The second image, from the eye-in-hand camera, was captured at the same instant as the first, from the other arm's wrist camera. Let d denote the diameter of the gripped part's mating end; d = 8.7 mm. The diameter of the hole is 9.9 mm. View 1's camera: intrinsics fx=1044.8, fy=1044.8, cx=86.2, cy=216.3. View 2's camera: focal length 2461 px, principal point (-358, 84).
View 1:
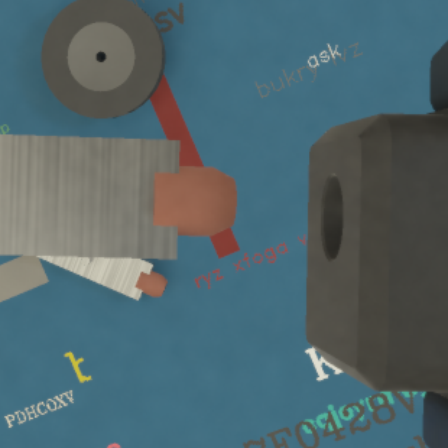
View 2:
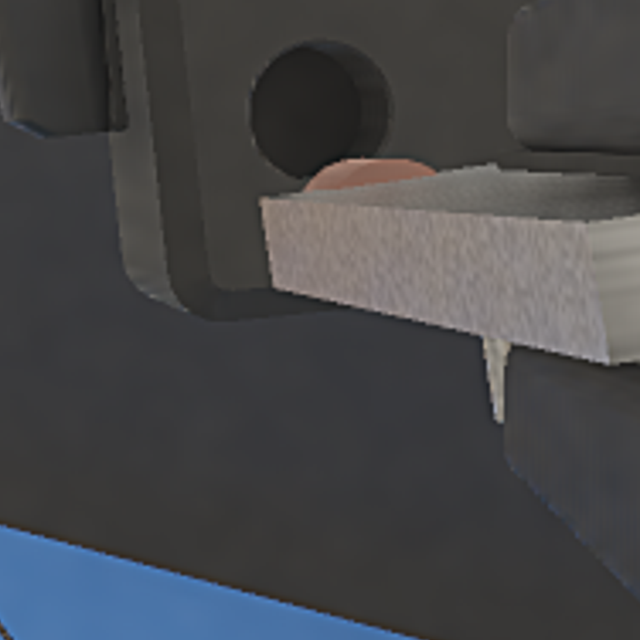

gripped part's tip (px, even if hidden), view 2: (350, 223)
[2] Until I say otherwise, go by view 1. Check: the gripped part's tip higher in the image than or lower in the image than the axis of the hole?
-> higher
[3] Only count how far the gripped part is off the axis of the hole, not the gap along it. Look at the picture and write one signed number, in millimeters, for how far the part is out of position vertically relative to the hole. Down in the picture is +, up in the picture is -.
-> -2 mm
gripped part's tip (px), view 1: (232, 202)
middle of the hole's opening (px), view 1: (331, 217)
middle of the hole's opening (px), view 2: (320, 113)
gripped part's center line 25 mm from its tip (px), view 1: (31, 196)
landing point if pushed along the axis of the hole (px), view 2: (308, 215)
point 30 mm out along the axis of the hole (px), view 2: (458, 116)
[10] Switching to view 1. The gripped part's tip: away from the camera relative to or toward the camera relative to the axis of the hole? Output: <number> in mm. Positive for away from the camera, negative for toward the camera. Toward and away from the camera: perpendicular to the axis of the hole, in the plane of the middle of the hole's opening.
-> 7
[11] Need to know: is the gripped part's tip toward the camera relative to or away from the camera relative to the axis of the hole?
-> away
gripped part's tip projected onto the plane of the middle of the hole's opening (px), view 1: (317, 203)
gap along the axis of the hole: 11 mm
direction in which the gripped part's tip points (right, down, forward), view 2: [0.02, 0.03, 1.00]
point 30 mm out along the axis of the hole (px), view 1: (77, 213)
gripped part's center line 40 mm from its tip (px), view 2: (563, 245)
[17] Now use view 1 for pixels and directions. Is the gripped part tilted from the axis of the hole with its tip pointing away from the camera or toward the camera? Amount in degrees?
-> away, 1.5°
